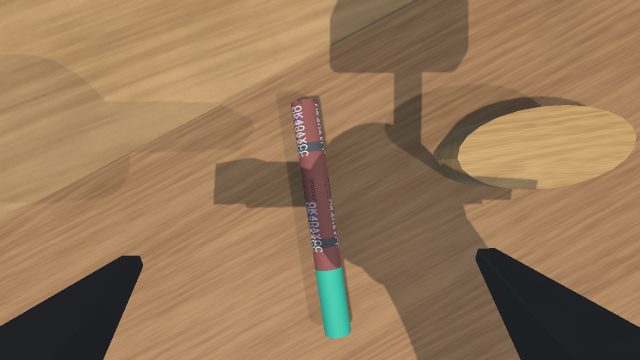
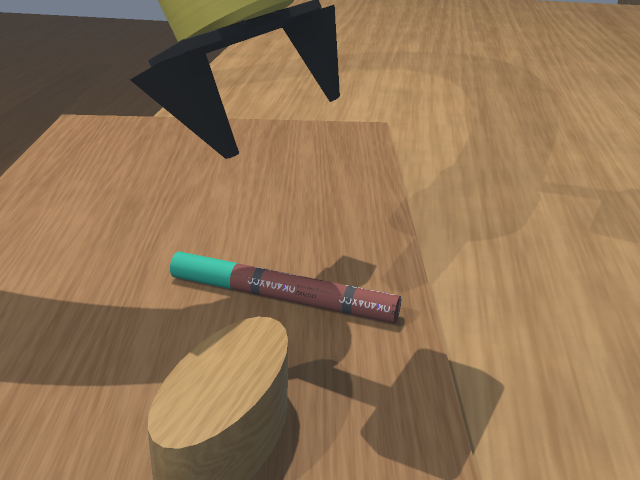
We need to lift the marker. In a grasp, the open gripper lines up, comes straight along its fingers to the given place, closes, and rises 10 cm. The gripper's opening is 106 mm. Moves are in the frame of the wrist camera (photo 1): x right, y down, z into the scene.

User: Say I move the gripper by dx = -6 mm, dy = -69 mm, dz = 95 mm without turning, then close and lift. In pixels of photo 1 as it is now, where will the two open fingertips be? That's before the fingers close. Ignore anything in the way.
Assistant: (215, 106) and (393, 104)

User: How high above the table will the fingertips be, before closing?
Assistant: 8 mm

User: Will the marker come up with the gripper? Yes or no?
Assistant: Yes
